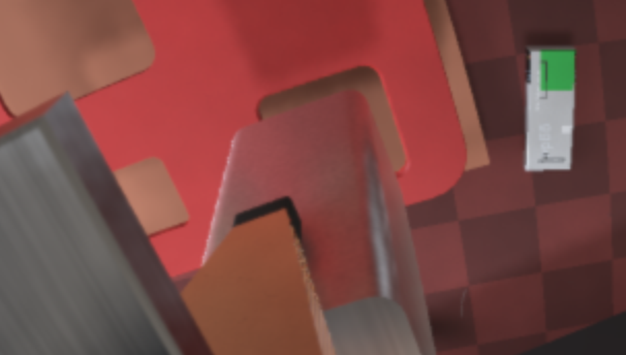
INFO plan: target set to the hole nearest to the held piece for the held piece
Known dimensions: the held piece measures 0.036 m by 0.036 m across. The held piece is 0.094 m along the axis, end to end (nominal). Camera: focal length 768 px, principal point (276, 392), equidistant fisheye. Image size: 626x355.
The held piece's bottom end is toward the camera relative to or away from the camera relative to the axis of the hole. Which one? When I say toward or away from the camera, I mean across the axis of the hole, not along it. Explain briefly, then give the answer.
Leading end at (319, 169), hole at (334, 136)
Gap along the axis ≈ 29.5 mm
Pushed straight in, it lands at (318, 129)
Its miss has a component of 8.3 px toward the camera
Scale that way ≈ 3.12 px/mm
Offset = 8.3 / 3.12 = 2.7 mm
So: toward
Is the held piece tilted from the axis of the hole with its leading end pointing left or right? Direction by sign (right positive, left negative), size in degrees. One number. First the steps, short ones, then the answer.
Leading end at (319, 169)
50 mm back along its center line: (320, 267)
If it were straight, that would be at (321, 268)
The difference has a component of 1.1 px left
At about 4.91 px/mm, that's 1.1 / 4.91 = 0.2 mm
Its tail end leans asin(0.2 / 50) = 0° that way
So: 0
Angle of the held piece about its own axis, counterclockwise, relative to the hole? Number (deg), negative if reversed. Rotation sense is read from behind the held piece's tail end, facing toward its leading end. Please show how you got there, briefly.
Across its leading end, its midline runs from (255, 191) to (385, 147)
Matched to the hole, that would run from (254, 189) to (385, 149)
So it's rolled about 2° counterclockwise
So: 2
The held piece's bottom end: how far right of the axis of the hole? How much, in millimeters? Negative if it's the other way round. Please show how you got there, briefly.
Leading end at (319, 169), hole at (334, 136)
Gap along the axis ≈ 29.5 mm
Pushed straight in, it lands at (318, 129)
Its miss has a component of 15.5 px left
Scale that way ≈ 3.42 px/mm
Offset = 15.5 / 3.42 = 4.5 mm
So: -4.5
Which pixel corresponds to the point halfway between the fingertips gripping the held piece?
(313, 315)
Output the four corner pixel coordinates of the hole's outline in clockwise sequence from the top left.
(253, 101), (374, 62), (411, 172), (296, 206)
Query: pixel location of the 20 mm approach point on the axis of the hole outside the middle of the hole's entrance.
(336, 163)
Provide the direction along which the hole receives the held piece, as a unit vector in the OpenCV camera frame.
[0.04, -0.65, 0.76]
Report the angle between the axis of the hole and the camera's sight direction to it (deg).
22°
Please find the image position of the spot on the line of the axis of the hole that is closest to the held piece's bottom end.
(337, 177)
